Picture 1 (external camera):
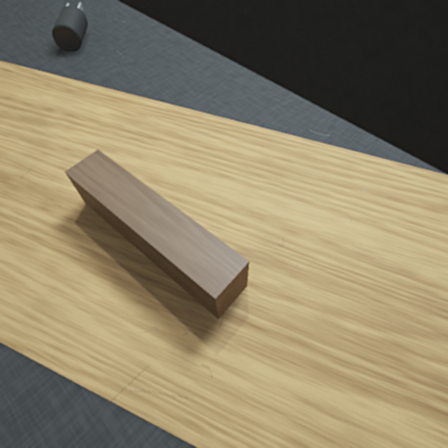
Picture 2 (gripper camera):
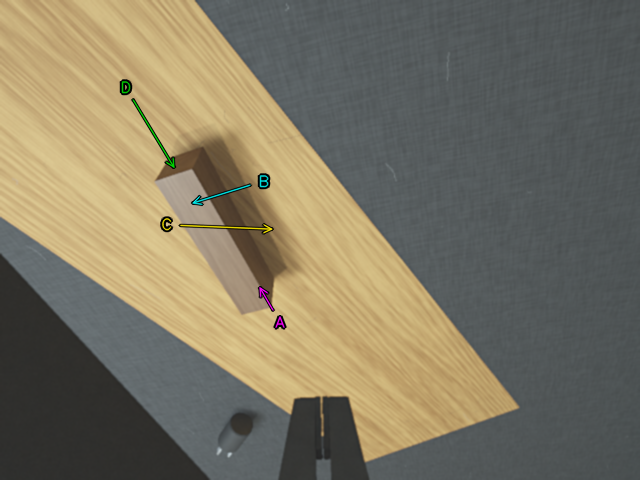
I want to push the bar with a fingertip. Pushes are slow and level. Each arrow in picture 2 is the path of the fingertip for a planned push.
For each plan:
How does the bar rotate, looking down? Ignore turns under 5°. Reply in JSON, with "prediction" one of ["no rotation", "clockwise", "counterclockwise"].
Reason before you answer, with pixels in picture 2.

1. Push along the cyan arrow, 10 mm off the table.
Center of mass: [223, 237]
Path: [250, 185] to [193, 202]
Looking along the push, its line passes 30 mm right of the center of mass.
Pushing on the right turns it counterclockwise.
Answer: {"prediction": "counterclockwise"}
